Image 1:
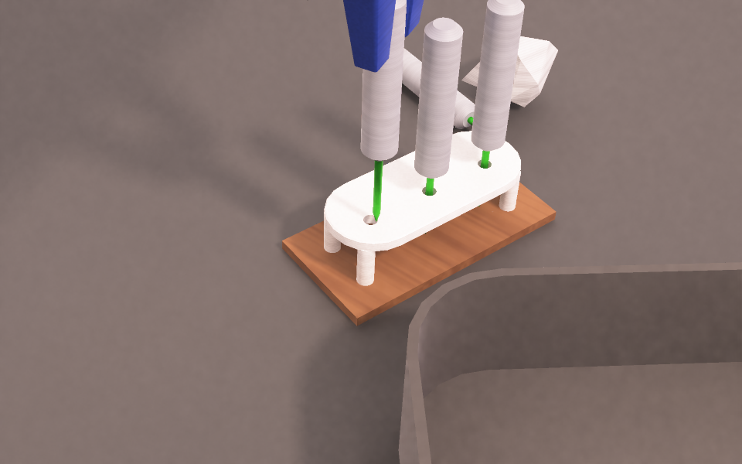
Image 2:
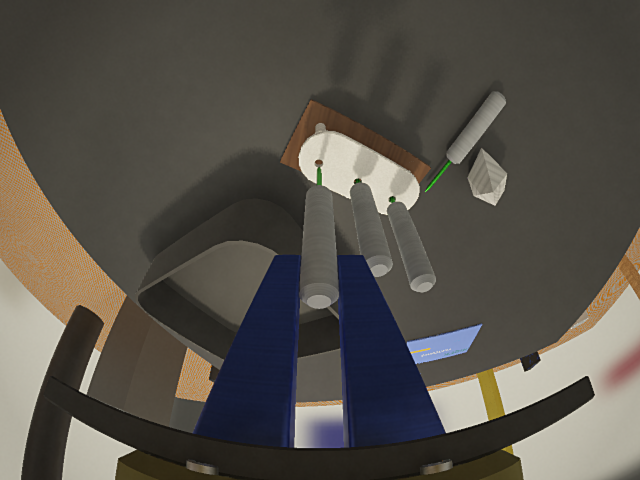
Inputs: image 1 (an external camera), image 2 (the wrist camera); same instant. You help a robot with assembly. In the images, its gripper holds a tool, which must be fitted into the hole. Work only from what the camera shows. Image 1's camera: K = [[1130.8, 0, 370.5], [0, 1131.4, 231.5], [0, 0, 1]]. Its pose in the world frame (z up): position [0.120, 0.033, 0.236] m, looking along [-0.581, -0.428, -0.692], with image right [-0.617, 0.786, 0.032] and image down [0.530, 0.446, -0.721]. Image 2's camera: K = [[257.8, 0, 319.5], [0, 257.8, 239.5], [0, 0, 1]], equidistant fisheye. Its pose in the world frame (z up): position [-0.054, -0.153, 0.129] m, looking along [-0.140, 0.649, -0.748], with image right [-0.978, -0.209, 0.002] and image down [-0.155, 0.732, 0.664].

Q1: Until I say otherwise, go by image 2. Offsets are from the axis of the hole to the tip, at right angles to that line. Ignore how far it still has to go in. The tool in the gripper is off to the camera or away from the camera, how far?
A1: Away from the camera, 2 mm.

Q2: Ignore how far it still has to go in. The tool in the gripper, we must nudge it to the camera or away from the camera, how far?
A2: To the camera, 2 mm.

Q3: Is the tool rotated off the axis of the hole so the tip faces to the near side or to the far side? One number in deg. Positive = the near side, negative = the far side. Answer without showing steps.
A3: 0
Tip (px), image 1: [376, 221]
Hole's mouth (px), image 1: [370, 219]
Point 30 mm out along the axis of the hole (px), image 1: [374, 135]
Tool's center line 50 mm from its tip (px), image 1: [382, 74]
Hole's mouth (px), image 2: [318, 163]
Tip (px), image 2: [319, 166]
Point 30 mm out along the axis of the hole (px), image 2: [318, 198]
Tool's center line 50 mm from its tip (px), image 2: [319, 237]
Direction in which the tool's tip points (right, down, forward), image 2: [0.00, -0.66, 0.75]
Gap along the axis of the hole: 0 mm
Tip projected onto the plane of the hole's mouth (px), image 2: [319, 166]
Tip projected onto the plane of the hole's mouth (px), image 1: [376, 221]
